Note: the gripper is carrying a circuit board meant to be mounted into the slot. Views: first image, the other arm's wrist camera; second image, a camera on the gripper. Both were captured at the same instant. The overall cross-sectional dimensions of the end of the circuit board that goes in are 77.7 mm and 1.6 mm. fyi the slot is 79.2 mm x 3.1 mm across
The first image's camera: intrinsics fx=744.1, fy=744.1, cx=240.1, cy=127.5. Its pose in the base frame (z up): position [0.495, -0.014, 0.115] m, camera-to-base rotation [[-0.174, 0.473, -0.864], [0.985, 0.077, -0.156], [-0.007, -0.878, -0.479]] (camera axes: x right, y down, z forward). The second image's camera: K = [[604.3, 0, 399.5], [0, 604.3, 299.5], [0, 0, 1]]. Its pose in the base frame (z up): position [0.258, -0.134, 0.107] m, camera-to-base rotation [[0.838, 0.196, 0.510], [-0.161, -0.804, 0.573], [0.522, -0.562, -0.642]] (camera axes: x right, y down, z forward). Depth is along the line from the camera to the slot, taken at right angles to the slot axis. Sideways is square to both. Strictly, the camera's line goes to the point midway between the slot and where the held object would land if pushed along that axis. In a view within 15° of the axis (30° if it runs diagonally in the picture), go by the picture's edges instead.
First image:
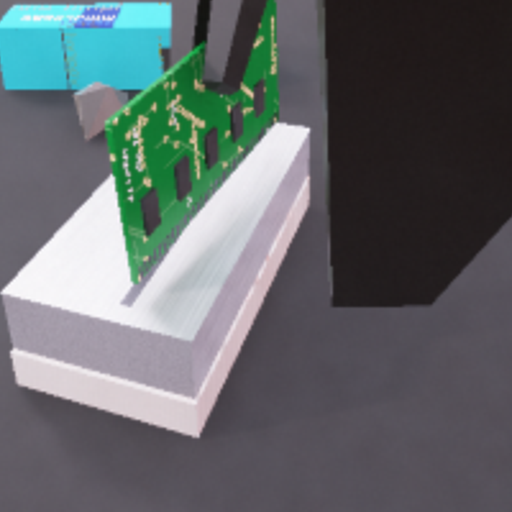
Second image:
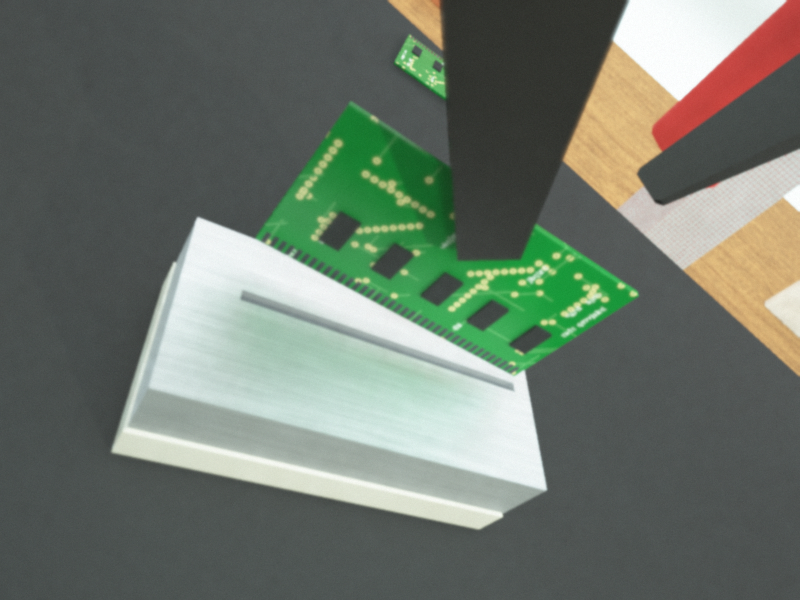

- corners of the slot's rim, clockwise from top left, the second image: [243, 289], [512, 382], [514, 391], [241, 300]
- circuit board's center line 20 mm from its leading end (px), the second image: [445, 267]
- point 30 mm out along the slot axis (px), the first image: [188, 108]
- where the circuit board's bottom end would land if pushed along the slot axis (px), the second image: [384, 325]
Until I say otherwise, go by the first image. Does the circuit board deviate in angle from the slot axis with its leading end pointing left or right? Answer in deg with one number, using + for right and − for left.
3
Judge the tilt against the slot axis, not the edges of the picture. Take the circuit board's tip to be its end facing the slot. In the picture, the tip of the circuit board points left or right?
right
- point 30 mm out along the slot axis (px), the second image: [462, 275]
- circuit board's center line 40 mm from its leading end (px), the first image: [204, 50]
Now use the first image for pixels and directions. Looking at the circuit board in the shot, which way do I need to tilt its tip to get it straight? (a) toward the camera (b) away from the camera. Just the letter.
a
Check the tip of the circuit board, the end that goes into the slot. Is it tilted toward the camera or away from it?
Away from it
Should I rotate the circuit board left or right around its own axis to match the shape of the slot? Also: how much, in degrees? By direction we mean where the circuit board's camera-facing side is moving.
right, 7°
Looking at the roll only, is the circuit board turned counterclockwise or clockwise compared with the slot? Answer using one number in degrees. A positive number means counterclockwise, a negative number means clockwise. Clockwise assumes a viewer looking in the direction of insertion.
-7
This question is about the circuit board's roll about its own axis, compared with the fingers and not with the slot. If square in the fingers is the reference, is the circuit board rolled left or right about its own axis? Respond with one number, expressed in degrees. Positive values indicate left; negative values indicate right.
7
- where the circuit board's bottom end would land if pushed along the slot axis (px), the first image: [216, 208]
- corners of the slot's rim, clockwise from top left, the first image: [237, 139], [246, 140], [131, 306], [119, 303]
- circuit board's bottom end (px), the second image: [396, 312]
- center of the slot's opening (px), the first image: [193, 208]
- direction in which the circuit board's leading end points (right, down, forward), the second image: [-0.56, 0.52, 0.64]
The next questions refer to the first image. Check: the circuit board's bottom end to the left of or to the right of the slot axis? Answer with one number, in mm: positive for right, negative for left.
6
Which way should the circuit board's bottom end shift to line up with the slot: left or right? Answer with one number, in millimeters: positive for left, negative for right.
6
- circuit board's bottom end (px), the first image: [216, 189]
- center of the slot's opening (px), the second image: [392, 346]
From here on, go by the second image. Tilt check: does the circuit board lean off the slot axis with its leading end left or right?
left
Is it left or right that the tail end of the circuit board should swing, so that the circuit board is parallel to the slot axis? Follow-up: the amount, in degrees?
left, 3°
